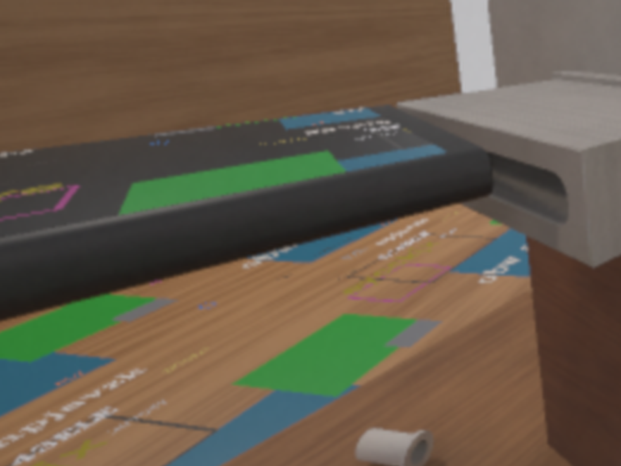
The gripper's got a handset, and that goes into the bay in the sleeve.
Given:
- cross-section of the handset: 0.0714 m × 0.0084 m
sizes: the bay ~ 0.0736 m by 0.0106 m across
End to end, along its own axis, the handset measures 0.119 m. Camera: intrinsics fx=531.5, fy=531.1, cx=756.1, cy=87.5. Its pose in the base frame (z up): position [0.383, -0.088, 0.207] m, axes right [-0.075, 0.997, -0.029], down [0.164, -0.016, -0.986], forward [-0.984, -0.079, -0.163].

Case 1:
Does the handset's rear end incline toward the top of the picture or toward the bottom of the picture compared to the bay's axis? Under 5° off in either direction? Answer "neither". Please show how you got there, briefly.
Tip at [429, 141]
30 mm back along its center line: [227, 176]
If it were straight, that would be at [230, 181]
The difference has a component of 6.7 px toward the top of the picture
At about 6.0 px/mm, that's 6.7 / 6.0 = 1.1 mm
Its rear end leans asin(1.1 / 30) = 2° that way, so its tip points toward the bottom of the picture
Final answer: neither
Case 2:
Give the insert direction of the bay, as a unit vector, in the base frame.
[-0.83, 0.55, 0.00]
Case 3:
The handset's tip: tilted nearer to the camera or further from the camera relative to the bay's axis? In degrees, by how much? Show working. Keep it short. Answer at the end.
If it were straight, the handset would be seen about 71° from end-on
It's seen about 77° from end-on
Its rear end leans 77 - 71 = 6° further from the camera, so its tip points nearer to the camera
Final answer: Nearer, 6°
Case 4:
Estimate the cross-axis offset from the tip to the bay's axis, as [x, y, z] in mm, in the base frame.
[0.0, 0.0, -8.3]
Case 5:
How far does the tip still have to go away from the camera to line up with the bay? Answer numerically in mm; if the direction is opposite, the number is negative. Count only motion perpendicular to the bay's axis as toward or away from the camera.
2.1
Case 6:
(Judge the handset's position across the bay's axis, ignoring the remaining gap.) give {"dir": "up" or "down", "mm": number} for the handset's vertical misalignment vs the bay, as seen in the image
{"dir": "up", "mm": 8.0}
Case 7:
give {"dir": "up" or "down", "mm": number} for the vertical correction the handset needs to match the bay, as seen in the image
{"dir": "down", "mm": 8.0}
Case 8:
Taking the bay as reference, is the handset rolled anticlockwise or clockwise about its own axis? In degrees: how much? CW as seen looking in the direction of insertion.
0°
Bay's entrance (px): [473, 168]
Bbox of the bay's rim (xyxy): [408, 128, 568, 223]
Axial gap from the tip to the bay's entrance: 8.2 mm
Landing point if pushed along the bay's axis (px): [469, 132]
